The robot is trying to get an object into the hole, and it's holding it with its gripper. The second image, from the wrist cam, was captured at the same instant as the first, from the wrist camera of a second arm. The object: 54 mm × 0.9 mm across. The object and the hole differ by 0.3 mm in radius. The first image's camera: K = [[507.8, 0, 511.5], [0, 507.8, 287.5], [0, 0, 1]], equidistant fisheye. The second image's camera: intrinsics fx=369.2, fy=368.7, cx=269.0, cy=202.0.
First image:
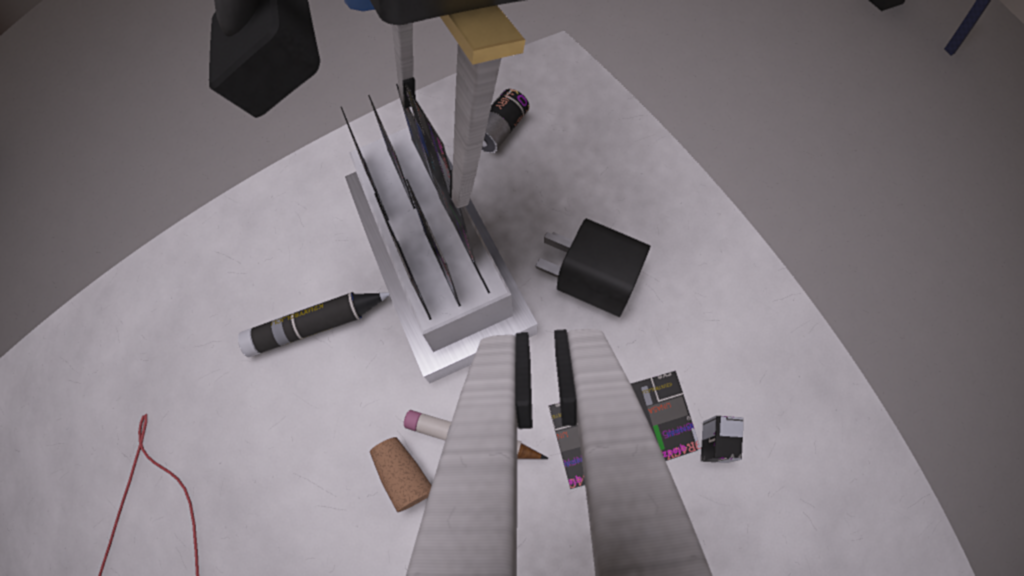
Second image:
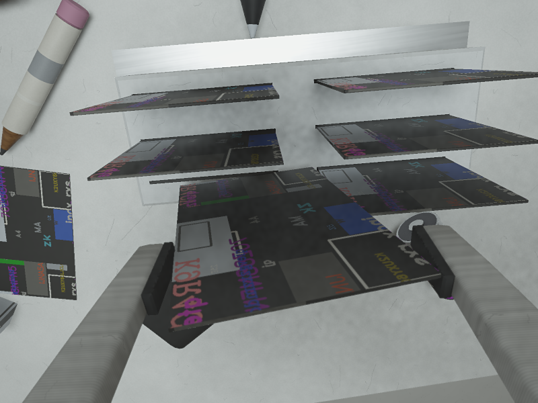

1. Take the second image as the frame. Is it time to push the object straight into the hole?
No. Swing the object's tail end 9.1° left and 3.0° farther from the camera, pivoting on its tip. Move the object 14 mm left and 6 mm farther from the camera. Then guide it straight in.
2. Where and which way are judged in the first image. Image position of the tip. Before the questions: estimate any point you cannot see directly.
(456, 228)
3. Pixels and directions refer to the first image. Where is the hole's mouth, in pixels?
(469, 253)
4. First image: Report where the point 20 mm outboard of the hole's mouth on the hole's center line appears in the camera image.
(465, 236)
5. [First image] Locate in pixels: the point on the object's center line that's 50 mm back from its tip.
(438, 166)
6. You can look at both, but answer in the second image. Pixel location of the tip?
(248, 176)
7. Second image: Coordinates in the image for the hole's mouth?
(214, 177)
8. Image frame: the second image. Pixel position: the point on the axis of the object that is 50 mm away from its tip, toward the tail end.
(274, 226)
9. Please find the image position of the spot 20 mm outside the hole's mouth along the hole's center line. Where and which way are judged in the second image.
(208, 193)
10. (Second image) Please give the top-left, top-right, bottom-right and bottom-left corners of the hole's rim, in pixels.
(151, 180), (276, 170), (276, 173), (151, 184)
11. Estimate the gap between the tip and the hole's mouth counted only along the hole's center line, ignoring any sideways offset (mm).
7 mm
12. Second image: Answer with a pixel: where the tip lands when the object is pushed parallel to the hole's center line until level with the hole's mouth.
(248, 172)
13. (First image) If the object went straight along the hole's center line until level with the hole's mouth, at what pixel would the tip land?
(457, 234)
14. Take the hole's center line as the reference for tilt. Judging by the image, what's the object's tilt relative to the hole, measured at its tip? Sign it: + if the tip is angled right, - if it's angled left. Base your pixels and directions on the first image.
1.9°
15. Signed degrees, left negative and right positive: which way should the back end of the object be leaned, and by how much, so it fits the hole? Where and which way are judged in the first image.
+1.9°
